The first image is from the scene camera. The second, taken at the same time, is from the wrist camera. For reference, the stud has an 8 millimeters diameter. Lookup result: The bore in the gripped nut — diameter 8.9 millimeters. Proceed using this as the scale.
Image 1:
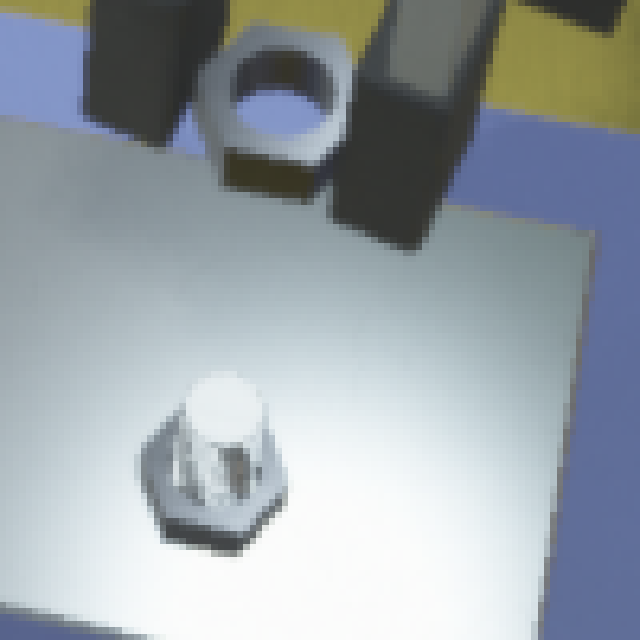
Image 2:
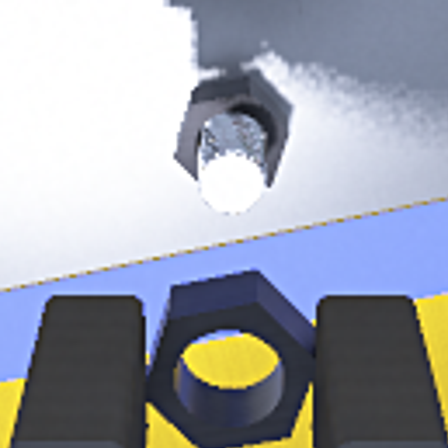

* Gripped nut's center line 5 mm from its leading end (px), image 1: [282, 103]
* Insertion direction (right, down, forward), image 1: [0.05, 0.56, 0.83]
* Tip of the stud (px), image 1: [224, 408]
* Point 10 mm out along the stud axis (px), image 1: [231, 360]

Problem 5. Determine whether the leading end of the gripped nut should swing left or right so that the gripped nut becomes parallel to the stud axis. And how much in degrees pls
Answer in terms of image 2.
1° left

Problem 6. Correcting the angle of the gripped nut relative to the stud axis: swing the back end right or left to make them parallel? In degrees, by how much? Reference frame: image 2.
1° right
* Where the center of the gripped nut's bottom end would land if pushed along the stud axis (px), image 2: [231, 152]
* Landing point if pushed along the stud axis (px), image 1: [240, 374]
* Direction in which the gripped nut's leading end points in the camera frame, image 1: [0.06, 0.59, 0.80]

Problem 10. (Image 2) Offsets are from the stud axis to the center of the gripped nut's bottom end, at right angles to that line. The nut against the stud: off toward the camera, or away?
toward the camera

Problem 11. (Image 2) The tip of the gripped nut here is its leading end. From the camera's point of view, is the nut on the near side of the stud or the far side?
The near side.
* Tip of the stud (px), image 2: [231, 184]
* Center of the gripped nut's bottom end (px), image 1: [277, 135]
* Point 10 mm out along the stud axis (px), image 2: [231, 219]
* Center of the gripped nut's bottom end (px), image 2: [231, 342]
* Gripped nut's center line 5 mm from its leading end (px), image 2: [230, 370]

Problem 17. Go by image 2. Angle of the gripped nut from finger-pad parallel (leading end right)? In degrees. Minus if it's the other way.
1

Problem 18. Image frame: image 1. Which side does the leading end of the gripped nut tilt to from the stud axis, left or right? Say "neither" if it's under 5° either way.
neither
